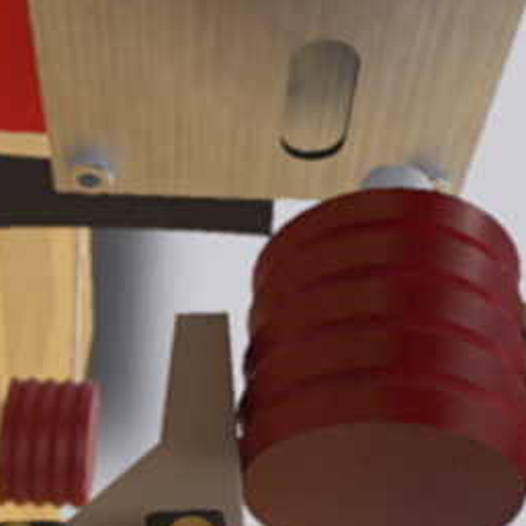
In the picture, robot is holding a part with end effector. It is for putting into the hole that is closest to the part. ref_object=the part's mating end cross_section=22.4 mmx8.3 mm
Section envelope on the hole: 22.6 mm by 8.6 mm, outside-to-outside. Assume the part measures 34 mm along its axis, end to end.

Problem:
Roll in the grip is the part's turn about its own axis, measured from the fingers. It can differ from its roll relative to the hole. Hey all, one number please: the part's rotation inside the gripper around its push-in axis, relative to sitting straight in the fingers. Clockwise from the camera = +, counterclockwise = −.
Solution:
4°
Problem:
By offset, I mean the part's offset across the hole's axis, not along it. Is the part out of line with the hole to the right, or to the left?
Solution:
right
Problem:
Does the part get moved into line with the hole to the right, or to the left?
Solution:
left
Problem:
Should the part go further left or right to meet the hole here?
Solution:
left
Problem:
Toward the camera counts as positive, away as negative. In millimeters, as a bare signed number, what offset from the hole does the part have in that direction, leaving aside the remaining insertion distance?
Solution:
-1.3
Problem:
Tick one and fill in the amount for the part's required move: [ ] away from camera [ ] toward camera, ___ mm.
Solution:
Toward camera, 1.3 mm
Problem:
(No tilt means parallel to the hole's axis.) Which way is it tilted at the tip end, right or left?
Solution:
right
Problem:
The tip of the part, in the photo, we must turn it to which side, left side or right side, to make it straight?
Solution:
left
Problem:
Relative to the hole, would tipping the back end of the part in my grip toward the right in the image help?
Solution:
Yes
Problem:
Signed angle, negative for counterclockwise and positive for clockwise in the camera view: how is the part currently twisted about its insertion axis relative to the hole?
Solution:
5°
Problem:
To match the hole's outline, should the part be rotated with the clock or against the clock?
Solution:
against
